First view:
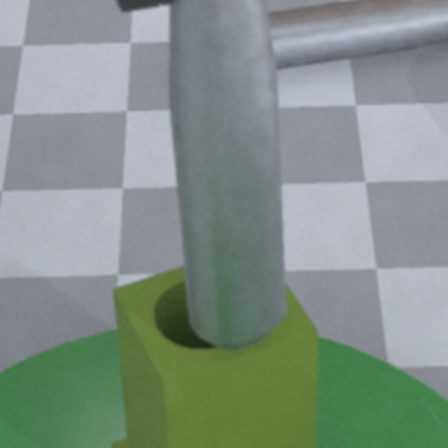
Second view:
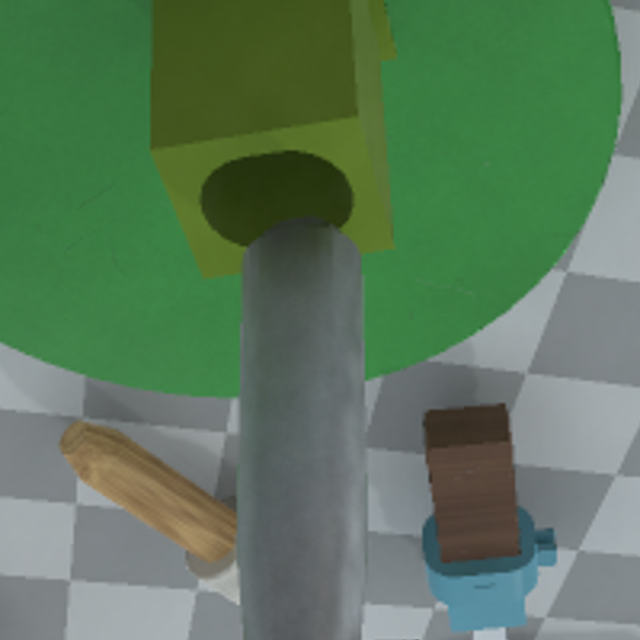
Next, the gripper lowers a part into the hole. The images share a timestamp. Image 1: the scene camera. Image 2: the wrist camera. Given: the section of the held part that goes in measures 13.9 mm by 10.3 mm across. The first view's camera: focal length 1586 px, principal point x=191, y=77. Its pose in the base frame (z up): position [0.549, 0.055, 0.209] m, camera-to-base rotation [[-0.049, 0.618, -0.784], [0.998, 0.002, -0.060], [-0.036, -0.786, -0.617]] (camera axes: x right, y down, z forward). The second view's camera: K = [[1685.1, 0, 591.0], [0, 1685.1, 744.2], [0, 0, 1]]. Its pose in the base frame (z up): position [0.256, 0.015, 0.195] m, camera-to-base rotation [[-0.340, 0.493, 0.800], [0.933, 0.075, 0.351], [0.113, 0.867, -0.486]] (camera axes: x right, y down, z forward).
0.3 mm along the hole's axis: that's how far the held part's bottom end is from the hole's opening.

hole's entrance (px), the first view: x=213, y=308
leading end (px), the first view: x=239, y=331
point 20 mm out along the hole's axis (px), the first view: x=209, y=205
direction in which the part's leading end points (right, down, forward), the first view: [0.06, 0.78, 0.63]
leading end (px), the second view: x=302, y=237
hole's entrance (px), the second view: x=277, y=201
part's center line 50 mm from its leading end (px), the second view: x=302, y=589
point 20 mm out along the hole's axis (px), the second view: x=281, y=332
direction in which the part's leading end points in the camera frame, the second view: [-0.08, -0.87, 0.48]
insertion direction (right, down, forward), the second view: [-0.11, -0.87, 0.49]
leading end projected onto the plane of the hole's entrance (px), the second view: x=302, y=236
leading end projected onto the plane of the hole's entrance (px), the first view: x=239, y=332
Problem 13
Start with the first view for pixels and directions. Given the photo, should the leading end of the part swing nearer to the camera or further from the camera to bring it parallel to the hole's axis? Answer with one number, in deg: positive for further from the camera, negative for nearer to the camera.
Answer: -1
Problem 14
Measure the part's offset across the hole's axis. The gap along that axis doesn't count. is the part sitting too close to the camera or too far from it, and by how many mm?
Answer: too close to the camera, 4.7 mm
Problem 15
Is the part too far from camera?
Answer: No
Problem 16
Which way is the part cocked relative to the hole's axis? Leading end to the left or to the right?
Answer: right
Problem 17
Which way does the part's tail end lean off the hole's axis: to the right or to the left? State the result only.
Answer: left
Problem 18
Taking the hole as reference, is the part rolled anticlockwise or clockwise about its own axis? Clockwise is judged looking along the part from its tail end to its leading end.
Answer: anticlockwise
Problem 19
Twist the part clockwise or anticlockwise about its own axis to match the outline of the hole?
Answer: clockwise
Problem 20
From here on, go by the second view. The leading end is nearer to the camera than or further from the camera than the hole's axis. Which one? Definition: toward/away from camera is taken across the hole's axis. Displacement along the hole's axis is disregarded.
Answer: further
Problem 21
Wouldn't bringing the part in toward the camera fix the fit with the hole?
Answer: Yes
